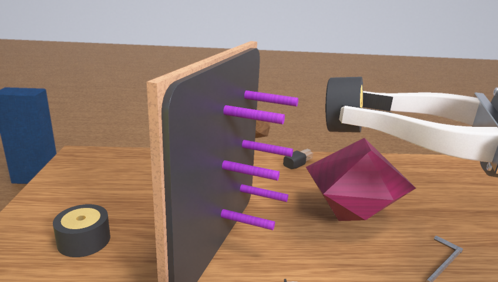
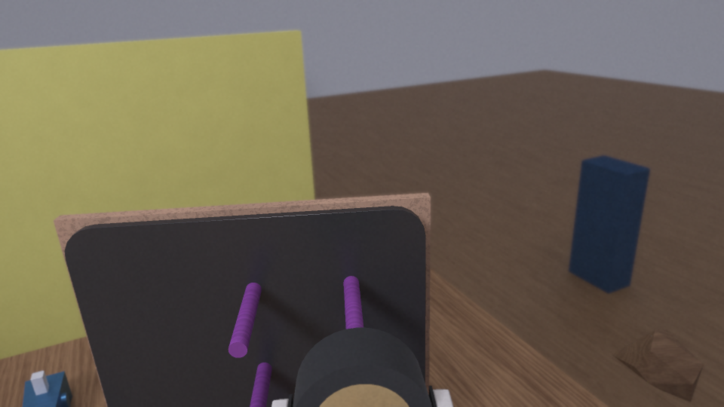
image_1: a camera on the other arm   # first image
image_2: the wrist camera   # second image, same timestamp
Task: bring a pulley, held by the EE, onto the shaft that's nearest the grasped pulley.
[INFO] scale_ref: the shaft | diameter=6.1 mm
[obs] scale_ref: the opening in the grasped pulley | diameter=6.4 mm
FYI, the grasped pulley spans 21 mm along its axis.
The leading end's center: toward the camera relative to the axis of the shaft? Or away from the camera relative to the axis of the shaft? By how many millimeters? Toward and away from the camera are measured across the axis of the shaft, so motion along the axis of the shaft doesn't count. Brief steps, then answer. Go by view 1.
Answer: View 1: leading end at (329, 104), shaft at (297, 102)
View 2: leading end at (359, 384), shaft at (355, 341)
Let g be the gap along the axis, d the offset away from view 1's camera, and s the offset downward in view 1
s ≈ -1.4 mm
In view 1 it looks 21.5 mm out along the axis: 0.98 g + 0.18 d = 21.5
In view 2 it looks 0.0 mm across the axis (right is positive): 0.95 d - 0.31 s = 0.0
Solving: g = 22.0 mm, d = -0.5 mm
=> Toward, 0.5 mm

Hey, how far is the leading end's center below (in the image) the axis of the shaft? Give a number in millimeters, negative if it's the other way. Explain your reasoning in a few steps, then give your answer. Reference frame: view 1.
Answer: Leading end at (329, 104), shaft at (297, 102)
Gap along the axis ≈ 21.9 mm
Pushed straight on, it lands at (297, 100)
Its miss has a component of 2.0 px up in the image
Scale that way ≈ 1.46 px/mm
Offset = 2.0 / 1.46 = 1.4 mm
=> -1.4

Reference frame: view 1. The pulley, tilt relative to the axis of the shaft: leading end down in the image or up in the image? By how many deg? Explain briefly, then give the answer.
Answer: Leading end at (329, 104)
20 mm back along its center line: (360, 104)
If it were straight, that would be at (359, 109)
The difference has a component of 4.5 px up in the image
At about 1.54 px/mm, that's 4.5 / 1.54 = 2.9 mm
Its rear end leans asin(2.9 / 20) = 8° that way, so its leading end points down in the image
=> Down, 8 deg

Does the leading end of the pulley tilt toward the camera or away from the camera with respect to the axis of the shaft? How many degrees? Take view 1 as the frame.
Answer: Away, 3 deg
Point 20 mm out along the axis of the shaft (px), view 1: (326, 106)
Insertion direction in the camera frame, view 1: [-0.94, -0.17, 0.28]
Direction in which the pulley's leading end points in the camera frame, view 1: [-0.94, -0.03, 0.34]
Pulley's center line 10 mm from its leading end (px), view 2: (361, 405)
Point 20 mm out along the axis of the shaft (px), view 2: (359, 383)
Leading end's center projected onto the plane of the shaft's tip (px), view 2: (355, 337)
